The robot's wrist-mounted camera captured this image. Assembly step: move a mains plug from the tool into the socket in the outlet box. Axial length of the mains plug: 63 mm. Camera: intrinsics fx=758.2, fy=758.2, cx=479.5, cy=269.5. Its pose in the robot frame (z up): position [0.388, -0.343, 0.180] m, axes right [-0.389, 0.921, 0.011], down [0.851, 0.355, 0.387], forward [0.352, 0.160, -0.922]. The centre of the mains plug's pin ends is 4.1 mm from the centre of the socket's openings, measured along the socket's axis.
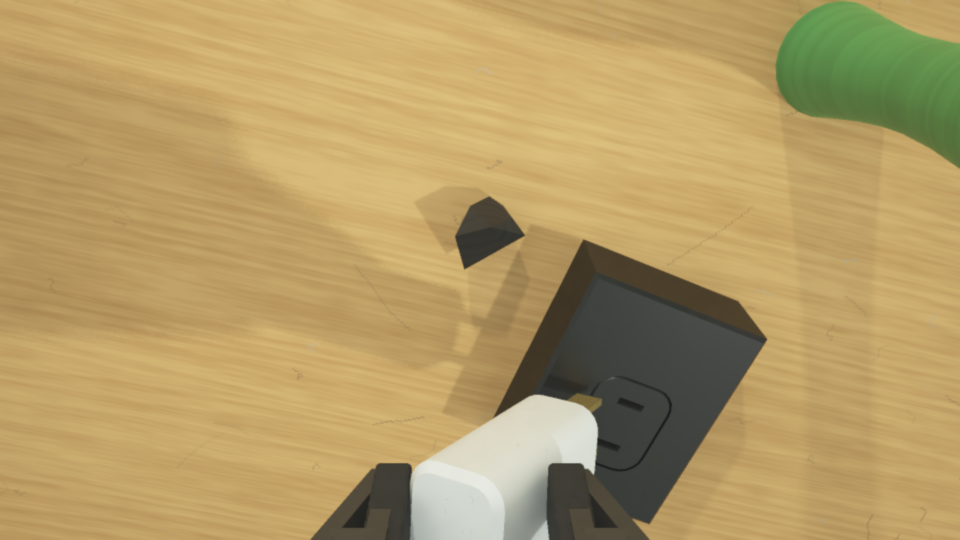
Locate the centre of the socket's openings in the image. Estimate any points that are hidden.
[618, 425]
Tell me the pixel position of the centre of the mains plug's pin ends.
[587, 423]
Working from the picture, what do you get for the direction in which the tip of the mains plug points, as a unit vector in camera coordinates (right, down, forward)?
[0.49, -0.12, 0.86]
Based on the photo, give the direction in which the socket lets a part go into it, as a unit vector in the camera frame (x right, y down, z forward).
[-0.01, -0.39, 0.92]
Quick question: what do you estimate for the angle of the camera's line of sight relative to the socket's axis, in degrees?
36
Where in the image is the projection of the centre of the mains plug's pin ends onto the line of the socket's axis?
[621, 434]
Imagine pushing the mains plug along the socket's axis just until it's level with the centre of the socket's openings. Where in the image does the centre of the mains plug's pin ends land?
[585, 414]
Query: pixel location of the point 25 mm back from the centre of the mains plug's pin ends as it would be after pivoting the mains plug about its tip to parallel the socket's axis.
[604, 492]
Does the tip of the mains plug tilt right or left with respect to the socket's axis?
right
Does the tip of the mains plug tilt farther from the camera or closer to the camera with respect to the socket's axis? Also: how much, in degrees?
23° farther
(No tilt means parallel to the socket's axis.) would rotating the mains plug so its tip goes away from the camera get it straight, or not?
no
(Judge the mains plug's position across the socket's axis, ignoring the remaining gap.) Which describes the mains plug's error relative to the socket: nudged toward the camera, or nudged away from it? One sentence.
It's nudged toward the camera.
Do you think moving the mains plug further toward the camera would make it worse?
Yes
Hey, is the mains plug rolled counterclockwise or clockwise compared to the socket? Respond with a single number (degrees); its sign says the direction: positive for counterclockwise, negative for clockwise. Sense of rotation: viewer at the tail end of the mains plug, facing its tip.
+23
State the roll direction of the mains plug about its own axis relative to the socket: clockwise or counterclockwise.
counterclockwise
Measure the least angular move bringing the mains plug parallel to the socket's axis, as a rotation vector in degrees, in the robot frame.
[-33, 1, 0]
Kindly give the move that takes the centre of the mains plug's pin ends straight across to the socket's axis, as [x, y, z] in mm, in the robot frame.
[-0.4, 9.1, 0.0]
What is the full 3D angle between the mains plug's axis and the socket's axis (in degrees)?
33
